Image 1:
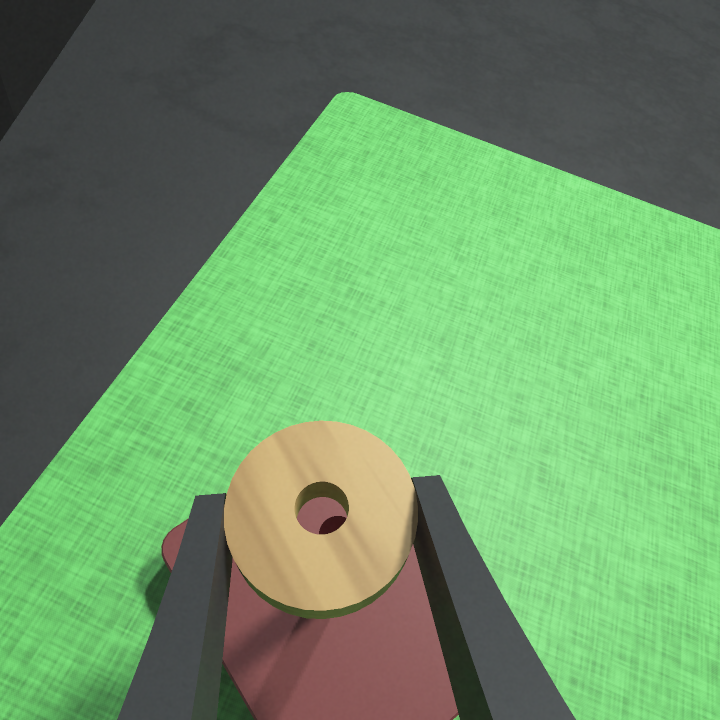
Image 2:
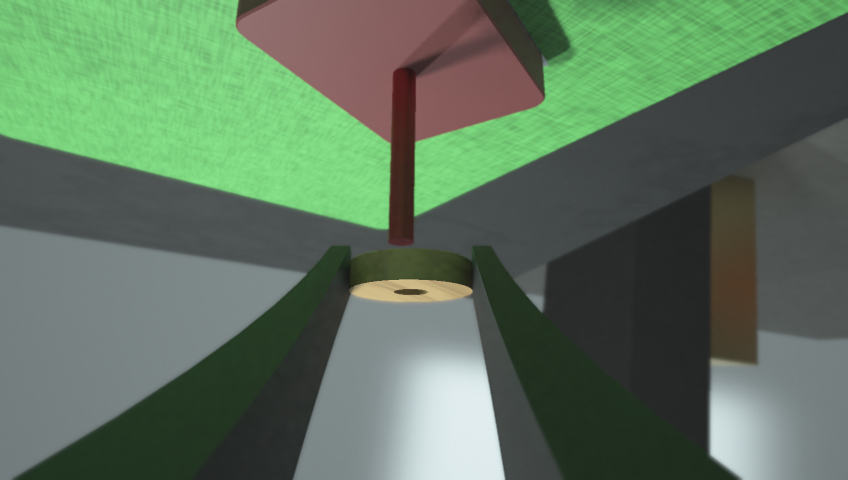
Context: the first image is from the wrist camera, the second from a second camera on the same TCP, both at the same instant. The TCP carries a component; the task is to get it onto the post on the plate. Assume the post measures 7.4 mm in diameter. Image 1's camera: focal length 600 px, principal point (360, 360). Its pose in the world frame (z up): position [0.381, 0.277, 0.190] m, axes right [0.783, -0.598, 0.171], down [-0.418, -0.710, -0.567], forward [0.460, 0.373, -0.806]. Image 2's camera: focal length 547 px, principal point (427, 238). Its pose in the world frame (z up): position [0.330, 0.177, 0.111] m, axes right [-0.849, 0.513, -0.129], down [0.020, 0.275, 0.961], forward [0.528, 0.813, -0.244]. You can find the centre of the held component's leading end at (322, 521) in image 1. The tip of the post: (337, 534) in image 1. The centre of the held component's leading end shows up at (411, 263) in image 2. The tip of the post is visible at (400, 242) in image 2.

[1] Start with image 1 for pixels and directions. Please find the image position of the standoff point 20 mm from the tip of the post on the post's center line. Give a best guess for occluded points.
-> (340, 504)
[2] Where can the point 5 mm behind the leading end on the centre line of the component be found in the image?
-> (321, 513)
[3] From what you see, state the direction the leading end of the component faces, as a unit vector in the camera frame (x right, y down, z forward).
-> [-0.05, 0.54, 0.84]
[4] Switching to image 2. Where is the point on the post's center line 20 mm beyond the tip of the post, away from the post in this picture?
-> (399, 312)
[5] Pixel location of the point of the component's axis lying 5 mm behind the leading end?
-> (411, 281)
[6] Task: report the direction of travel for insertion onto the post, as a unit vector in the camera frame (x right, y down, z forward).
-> [0.00, -0.95, 0.32]
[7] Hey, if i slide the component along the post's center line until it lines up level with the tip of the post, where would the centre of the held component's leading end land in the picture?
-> (411, 243)
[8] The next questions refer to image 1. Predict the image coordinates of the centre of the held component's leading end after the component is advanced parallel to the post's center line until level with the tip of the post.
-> (322, 529)
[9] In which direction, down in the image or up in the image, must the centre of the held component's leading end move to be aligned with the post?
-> down
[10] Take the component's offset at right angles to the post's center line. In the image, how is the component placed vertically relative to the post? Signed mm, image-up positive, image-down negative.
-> +0.9 mm
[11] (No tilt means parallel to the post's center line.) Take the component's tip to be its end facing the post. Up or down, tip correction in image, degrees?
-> Up 2.5°
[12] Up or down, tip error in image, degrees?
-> Down 2.5°
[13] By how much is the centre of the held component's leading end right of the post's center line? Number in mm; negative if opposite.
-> -3.1
